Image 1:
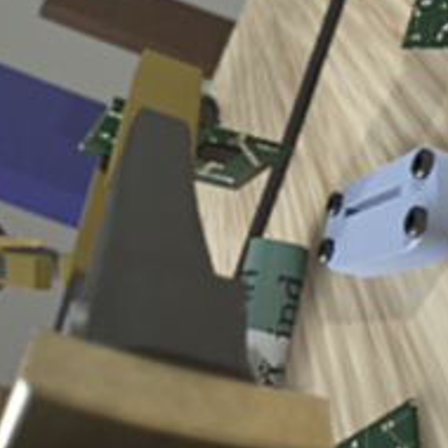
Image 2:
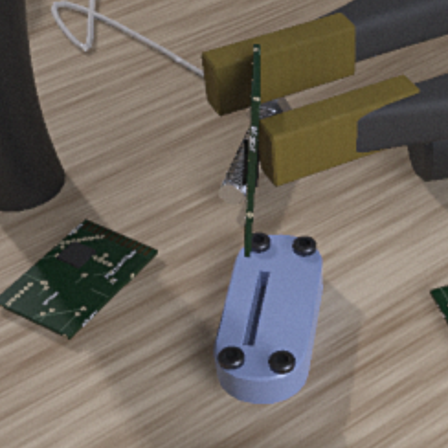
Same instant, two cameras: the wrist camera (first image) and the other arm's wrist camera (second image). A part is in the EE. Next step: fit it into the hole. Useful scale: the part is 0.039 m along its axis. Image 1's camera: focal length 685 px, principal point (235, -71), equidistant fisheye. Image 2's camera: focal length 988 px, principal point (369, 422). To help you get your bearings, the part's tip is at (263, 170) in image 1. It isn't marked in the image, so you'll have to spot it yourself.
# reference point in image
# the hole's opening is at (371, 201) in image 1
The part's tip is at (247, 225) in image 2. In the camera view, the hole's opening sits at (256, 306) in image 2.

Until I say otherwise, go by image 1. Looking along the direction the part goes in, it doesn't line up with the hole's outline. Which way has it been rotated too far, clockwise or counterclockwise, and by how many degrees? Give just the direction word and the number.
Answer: counterclockwise 9

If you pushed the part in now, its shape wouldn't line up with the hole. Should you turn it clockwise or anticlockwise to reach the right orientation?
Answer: Turn it clockwise.

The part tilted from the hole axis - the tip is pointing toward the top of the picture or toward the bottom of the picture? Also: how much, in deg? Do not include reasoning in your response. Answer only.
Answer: up, 3 degrees

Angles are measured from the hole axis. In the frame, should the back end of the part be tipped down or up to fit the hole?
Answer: up

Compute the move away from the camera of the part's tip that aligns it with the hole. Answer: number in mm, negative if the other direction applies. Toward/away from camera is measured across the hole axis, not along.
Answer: 0.0

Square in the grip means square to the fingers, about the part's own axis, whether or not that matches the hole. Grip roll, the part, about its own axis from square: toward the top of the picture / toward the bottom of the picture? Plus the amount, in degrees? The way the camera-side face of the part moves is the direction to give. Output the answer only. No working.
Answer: down, 26 degrees

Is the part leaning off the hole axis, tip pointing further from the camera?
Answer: yes

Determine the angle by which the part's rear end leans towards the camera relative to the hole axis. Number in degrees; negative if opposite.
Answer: +9
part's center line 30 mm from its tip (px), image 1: (135, 136)
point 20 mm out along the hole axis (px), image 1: (293, 179)
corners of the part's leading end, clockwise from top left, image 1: (237, 185), (292, 145), (292, 152), (237, 191)
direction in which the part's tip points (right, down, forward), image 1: [0.90, 0.34, 0.28]
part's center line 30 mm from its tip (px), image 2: (254, 110)
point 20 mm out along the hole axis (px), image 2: (250, 248)
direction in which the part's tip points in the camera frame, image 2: [-0.14, 0.69, 0.71]
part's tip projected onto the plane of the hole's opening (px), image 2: (256, 306)
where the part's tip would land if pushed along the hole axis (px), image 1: (370, 201)

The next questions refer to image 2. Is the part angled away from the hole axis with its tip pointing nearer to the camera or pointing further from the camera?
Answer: nearer
